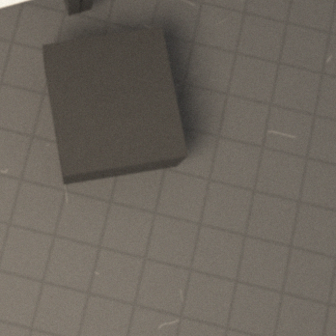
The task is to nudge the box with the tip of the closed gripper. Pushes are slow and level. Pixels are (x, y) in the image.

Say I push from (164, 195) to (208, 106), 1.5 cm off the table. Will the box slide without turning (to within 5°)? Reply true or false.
false
